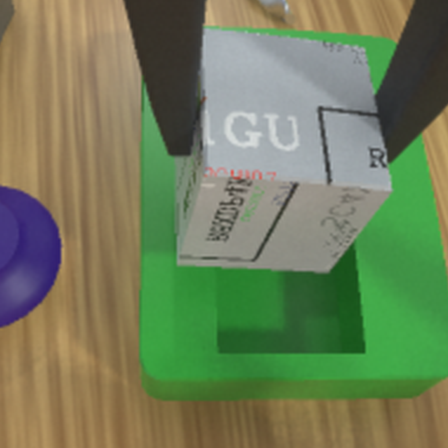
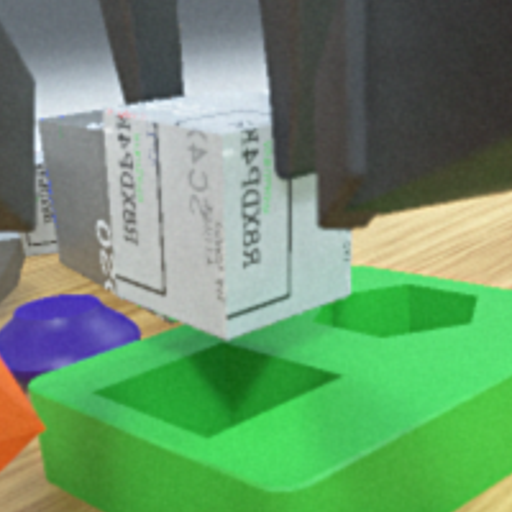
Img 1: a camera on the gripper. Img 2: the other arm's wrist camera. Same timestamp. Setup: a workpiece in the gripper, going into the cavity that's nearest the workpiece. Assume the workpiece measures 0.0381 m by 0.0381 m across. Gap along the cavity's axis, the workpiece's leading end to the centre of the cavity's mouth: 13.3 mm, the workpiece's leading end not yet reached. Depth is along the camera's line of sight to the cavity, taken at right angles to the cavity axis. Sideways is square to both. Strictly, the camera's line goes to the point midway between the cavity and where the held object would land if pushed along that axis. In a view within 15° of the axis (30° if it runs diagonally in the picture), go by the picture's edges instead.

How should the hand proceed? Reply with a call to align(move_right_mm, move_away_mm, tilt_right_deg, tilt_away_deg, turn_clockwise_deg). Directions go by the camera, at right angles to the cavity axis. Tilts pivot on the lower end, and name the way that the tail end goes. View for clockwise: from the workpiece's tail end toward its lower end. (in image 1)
align(16.9, -11.5, -5, -3, 0)
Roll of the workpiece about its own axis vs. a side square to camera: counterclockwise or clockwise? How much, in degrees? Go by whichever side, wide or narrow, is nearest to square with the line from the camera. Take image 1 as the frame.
Counterclockwise, 24°
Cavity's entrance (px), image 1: (288, 282)
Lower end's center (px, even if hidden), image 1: (249, 201)
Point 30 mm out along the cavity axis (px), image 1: (312, 233)
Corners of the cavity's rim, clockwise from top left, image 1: (213, 215), (351, 219), (366, 353), (217, 353)
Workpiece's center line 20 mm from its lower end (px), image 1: (267, 160)
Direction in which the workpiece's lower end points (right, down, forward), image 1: [-0.09, 0.29, 0.95]
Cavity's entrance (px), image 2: (216, 384)
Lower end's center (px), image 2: (232, 297)
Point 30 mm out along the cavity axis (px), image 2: (202, 249)
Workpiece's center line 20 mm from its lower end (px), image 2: (230, 212)
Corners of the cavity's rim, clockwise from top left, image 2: (90, 392), (223, 341), (345, 375), (207, 438)
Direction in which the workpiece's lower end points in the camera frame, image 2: [0.03, 0.90, 0.43]
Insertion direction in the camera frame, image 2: [0.10, 0.92, 0.38]
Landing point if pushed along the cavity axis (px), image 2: (237, 351)
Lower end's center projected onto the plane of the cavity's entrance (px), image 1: (243, 224)
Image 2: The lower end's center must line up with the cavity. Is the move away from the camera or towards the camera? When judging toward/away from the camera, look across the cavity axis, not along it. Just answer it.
Towards
